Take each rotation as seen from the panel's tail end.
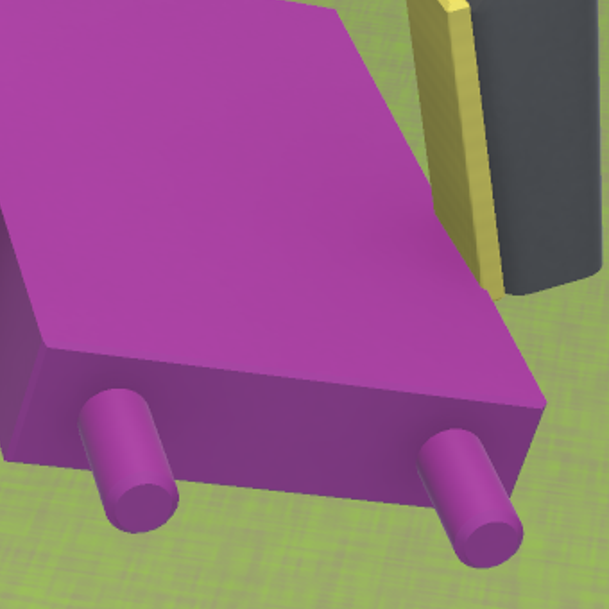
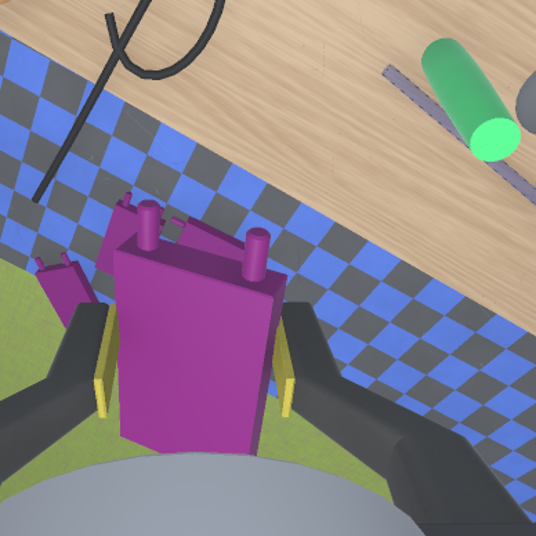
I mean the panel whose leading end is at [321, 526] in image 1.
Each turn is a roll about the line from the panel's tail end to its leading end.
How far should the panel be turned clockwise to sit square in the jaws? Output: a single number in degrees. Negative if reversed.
25.1
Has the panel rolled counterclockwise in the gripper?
yes
